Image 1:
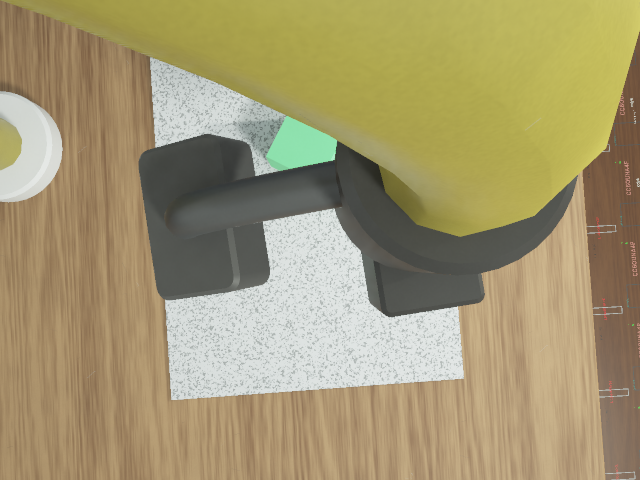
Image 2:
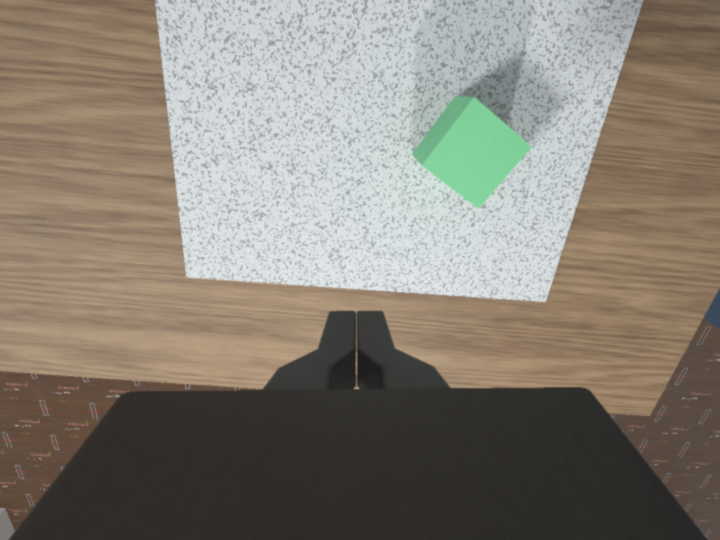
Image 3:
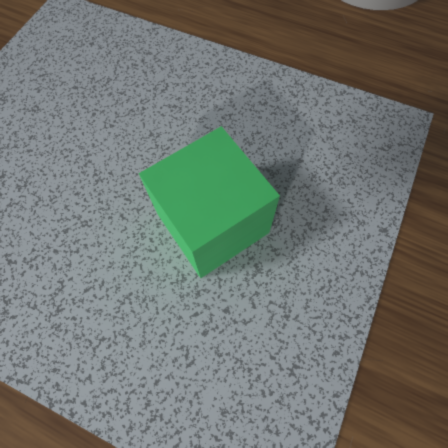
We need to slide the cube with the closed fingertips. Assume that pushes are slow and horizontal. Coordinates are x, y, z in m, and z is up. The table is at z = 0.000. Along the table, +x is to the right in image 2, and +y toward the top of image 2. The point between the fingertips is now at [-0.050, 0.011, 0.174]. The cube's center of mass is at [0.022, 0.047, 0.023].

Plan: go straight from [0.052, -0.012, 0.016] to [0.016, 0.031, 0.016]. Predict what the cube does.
It slides, and turns clockwise by about 35° (seen from above).
